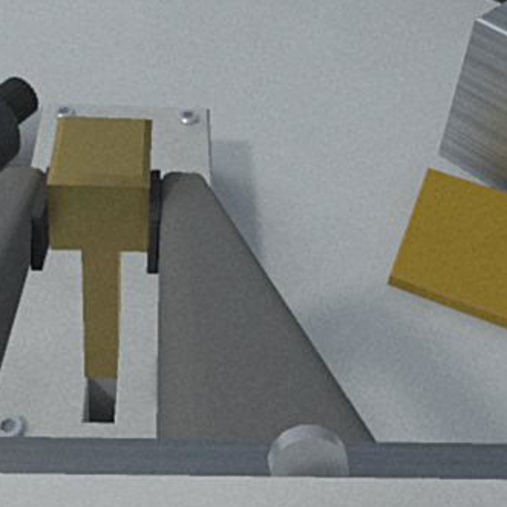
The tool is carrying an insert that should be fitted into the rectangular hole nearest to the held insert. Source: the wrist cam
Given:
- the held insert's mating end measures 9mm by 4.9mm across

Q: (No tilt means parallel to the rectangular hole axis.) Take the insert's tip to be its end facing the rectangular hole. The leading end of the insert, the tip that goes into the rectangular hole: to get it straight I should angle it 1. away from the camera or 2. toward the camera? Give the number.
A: 2
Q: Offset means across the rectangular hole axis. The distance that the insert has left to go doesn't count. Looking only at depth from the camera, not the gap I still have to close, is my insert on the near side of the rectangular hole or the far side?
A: It's on the near side.
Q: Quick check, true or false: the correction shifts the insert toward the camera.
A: False
